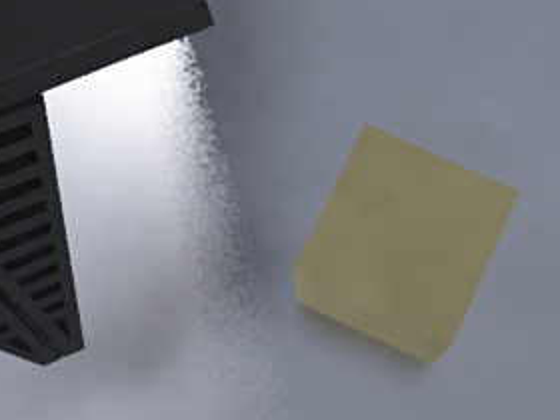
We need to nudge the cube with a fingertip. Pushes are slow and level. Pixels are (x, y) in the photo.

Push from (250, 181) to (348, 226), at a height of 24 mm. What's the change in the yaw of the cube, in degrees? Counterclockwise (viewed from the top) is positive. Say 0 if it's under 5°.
0

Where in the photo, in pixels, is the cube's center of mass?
(399, 251)

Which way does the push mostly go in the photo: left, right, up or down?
right
